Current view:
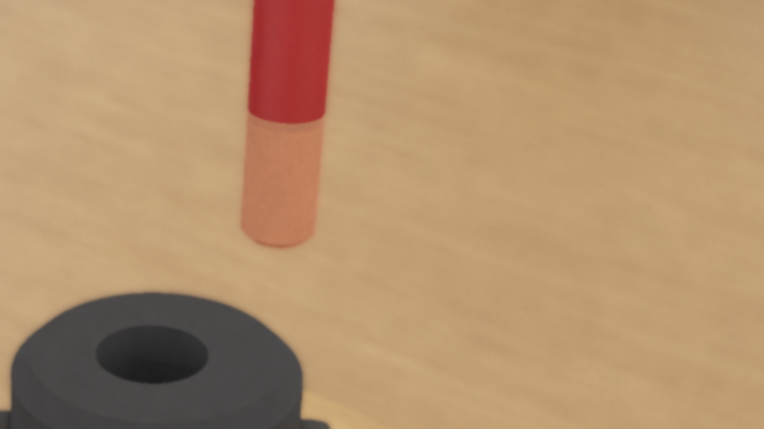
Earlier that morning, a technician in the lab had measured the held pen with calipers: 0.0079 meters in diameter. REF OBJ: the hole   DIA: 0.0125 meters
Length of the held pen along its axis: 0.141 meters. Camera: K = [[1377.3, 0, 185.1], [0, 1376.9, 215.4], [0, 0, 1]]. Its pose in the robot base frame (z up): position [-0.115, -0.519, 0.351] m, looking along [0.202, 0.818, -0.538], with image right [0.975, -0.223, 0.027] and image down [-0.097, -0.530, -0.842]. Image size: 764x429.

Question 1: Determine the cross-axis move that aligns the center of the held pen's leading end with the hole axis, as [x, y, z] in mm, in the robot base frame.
[-12.0, 4.2, -0.1]

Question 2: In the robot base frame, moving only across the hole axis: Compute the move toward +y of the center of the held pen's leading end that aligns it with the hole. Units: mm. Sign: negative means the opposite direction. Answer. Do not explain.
4
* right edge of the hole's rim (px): (208, 356)
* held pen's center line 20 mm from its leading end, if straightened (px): (290, 52)
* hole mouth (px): (152, 353)
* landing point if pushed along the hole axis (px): (268, 363)

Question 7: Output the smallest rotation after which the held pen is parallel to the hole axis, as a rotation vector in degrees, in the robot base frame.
[0, 0, 0]

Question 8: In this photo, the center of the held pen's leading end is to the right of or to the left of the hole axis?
right

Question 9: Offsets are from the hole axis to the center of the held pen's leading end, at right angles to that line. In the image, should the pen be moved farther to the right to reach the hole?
No

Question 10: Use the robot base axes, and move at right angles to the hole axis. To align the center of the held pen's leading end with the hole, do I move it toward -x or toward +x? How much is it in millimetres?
-x, 12 mm
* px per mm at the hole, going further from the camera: 4.7

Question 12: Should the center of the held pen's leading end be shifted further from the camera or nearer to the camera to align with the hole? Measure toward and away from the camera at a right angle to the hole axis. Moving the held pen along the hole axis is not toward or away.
further
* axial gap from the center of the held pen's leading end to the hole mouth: 15 mm
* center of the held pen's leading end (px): (277, 236)

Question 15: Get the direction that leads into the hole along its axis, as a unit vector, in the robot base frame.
[-0.04, -0.13, -0.99]
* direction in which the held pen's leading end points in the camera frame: [-0.04, 0.91, 0.42]
